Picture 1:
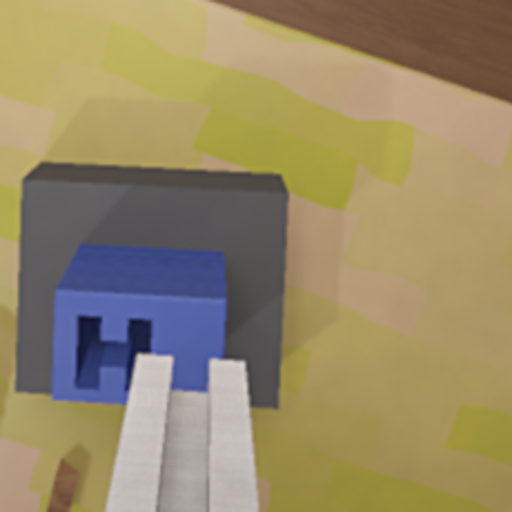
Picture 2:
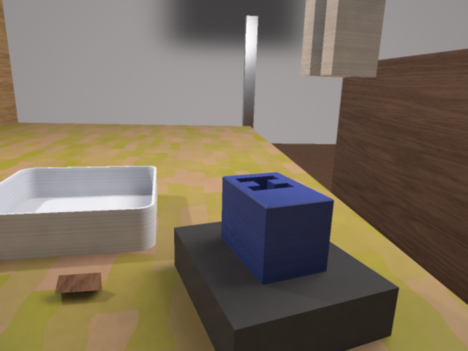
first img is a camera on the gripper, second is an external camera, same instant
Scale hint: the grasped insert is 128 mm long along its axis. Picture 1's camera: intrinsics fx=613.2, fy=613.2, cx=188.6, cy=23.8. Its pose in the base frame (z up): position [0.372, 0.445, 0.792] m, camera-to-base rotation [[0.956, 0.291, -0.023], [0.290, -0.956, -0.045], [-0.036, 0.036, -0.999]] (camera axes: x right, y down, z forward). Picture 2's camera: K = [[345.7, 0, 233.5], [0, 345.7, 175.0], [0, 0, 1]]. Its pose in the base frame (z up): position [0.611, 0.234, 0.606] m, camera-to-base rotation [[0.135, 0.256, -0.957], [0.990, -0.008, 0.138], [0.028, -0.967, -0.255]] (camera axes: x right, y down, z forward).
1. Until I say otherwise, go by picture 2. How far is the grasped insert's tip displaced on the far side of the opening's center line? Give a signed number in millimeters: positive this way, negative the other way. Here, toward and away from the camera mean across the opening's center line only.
-12.4
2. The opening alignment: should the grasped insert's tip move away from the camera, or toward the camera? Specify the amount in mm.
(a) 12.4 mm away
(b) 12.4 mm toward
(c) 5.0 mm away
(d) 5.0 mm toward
a
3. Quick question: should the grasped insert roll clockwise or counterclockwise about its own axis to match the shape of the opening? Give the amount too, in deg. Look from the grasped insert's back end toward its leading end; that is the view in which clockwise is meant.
counterclockwise, 0.7 degrees
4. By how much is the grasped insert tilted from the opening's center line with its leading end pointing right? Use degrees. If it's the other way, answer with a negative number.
0.0
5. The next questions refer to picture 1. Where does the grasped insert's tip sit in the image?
(188, 410)
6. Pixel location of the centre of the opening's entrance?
(113, 354)
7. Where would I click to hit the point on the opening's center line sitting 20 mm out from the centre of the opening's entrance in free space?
(105, 383)
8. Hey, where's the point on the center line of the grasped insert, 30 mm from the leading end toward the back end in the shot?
(184, 489)
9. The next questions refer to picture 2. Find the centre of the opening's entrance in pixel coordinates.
(263, 182)
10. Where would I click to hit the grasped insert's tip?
(336, 76)
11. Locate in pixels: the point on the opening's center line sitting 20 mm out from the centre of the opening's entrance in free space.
(265, 155)
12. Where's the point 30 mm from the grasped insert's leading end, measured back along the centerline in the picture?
(341, 23)
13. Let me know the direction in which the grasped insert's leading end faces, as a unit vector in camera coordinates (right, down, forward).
[-0.03, 0.97, 0.25]
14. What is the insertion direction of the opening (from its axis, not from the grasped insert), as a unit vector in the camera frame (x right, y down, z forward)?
[-0.03, 0.97, 0.25]
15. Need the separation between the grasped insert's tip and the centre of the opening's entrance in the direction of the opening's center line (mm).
74.8 mm
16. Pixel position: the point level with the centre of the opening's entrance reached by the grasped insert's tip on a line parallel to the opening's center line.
(325, 192)
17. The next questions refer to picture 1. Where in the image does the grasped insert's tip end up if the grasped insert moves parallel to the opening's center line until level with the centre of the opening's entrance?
(194, 292)
